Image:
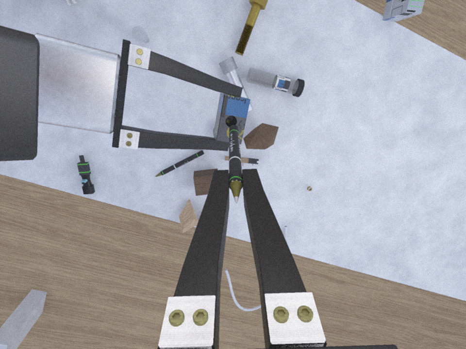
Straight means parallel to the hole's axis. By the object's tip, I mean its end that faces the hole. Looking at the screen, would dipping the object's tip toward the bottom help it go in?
Yes

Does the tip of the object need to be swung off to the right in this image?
No.

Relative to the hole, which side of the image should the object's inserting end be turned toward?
Left

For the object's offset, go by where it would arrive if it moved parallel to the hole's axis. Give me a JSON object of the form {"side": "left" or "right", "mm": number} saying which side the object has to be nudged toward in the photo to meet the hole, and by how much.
{"side": "right", "mm": 1.8}

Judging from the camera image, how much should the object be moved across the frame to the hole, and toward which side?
1.8 mm toward the right

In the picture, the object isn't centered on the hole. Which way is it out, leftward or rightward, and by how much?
Leftward, 1.8 mm

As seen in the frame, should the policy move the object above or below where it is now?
Above

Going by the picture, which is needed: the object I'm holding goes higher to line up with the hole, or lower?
higher

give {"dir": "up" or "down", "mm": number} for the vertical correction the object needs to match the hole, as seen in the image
{"dir": "up", "mm": 2.9}
